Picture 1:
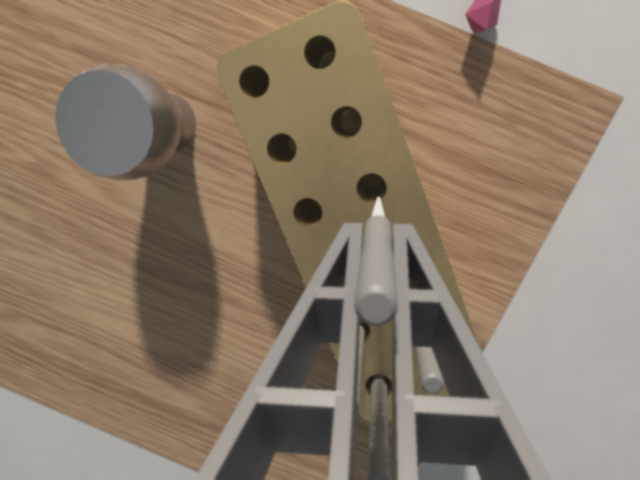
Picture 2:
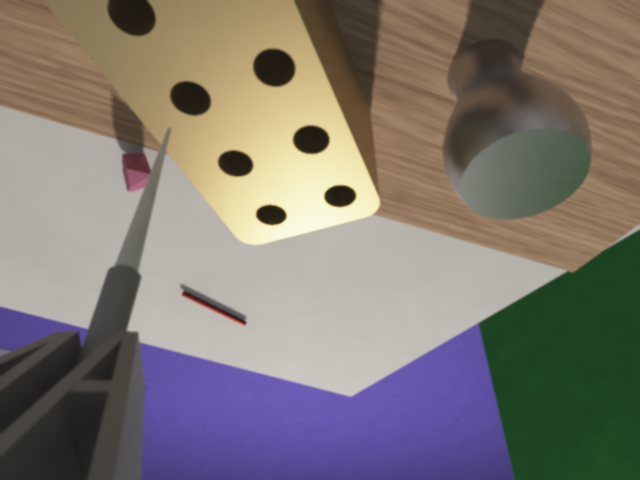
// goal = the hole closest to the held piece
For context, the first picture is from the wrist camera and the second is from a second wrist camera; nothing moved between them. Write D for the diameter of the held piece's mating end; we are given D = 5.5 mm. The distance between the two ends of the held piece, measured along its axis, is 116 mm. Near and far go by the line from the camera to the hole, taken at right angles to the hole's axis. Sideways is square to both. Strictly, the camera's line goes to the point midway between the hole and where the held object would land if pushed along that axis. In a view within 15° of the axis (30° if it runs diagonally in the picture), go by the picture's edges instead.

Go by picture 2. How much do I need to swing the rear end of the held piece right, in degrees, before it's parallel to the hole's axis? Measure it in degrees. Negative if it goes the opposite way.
0
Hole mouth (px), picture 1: (371, 188)
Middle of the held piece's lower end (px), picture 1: (378, 198)
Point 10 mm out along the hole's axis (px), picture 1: (371, 191)
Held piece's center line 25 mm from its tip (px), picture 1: (378, 210)
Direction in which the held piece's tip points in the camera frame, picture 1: [0.12, -0.24, 0.96]
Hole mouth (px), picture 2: (190, 98)
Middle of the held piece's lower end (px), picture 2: (169, 128)
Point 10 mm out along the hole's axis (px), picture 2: (185, 117)
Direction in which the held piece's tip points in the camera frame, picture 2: [0.00, -0.77, 0.64]
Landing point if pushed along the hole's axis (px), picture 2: (179, 94)
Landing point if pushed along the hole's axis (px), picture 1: (378, 192)
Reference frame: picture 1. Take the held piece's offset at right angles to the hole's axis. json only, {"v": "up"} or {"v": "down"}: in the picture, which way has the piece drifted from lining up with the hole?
{"v": "down"}
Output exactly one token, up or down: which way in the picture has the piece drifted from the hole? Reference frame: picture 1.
down
